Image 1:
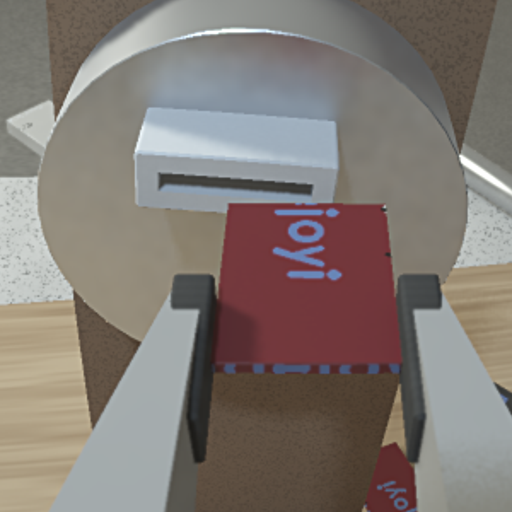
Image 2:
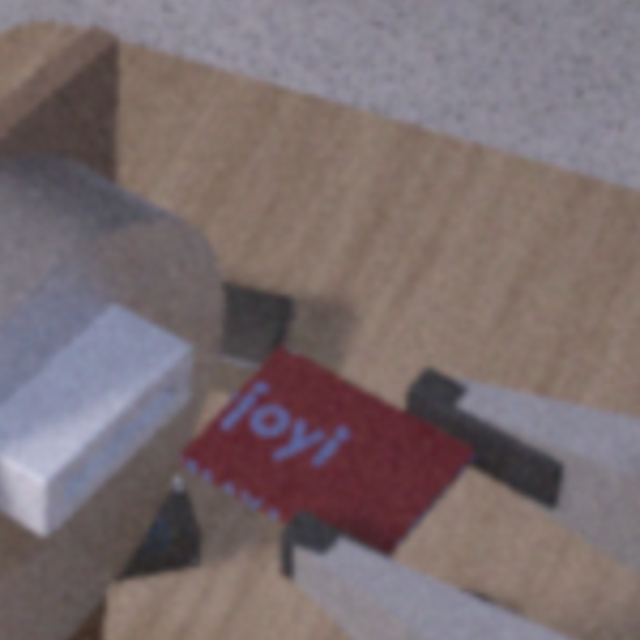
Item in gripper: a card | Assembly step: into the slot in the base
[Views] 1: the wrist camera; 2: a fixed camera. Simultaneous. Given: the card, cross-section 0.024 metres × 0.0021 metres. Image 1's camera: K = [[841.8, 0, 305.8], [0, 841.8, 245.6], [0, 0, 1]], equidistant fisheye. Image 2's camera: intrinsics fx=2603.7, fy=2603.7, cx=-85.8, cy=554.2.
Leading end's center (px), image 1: (306, 207)
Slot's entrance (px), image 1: (234, 187)
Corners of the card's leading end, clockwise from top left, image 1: (228, 202), (385, 202), (384, 213), (229, 213)
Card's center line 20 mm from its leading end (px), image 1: (306, 301)
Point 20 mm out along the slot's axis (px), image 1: (226, 269)
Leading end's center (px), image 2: (230, 402)
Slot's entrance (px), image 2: (120, 441)
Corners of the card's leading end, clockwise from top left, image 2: (281, 343), (281, 352), (178, 463), (178, 453)
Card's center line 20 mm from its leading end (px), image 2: (350, 470)
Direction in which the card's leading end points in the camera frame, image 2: [-0.76, -0.49, 0.43]
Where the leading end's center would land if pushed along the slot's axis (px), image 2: (171, 369)
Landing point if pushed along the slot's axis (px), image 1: (306, 169)

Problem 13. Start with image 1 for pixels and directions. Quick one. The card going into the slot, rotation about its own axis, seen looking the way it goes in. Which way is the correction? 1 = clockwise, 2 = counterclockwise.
1

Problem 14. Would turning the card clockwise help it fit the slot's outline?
Yes.

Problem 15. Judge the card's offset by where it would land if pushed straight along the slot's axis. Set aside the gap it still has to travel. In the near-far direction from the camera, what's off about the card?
It's too near the camera.
